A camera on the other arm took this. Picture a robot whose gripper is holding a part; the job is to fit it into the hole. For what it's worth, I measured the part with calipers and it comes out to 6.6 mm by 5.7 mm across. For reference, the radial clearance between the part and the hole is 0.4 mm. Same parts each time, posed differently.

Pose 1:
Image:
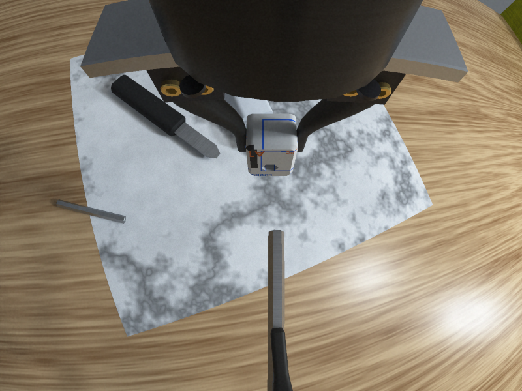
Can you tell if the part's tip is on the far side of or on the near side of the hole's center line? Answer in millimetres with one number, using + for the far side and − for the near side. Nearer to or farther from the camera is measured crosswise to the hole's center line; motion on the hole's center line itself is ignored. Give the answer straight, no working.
-0.4

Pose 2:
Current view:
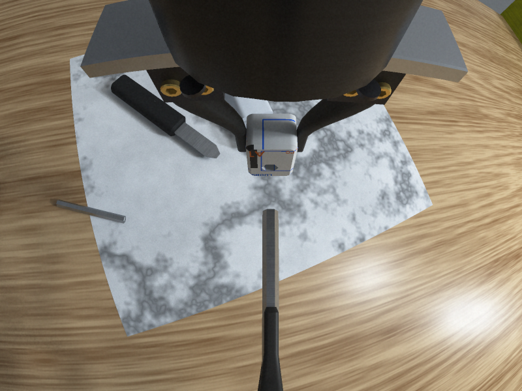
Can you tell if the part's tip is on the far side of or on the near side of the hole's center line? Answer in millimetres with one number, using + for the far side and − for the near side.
0.0

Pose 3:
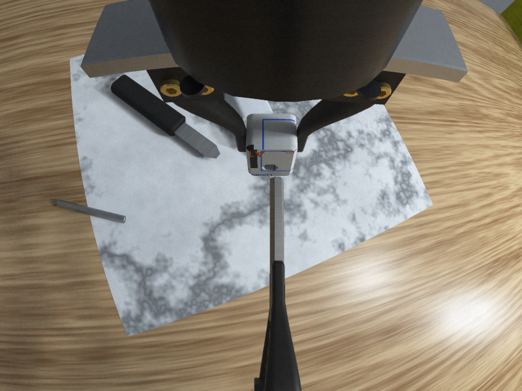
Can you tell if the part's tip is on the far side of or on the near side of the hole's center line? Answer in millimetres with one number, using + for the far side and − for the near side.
10.3

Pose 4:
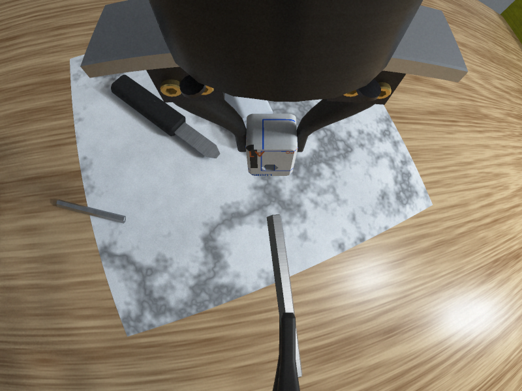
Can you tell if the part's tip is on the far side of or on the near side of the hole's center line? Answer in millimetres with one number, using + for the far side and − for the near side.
0.0

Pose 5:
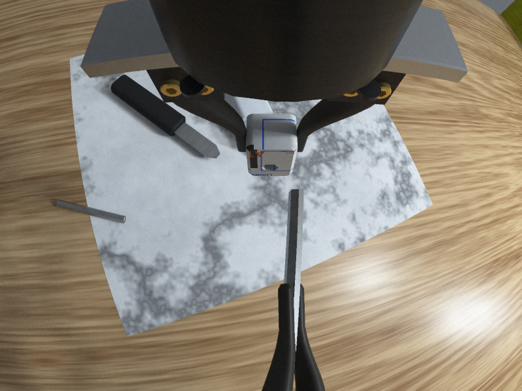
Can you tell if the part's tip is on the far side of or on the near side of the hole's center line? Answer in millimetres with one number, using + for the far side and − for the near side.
1.8

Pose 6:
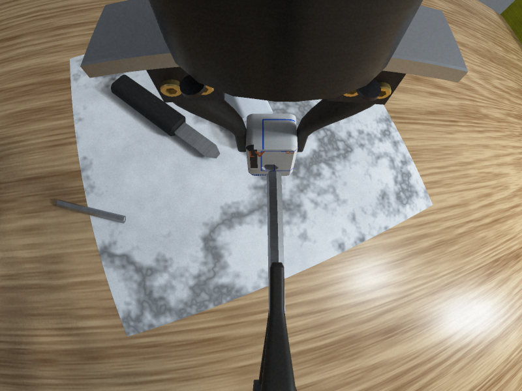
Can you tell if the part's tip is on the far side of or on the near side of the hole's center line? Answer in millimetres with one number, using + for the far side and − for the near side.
1.2
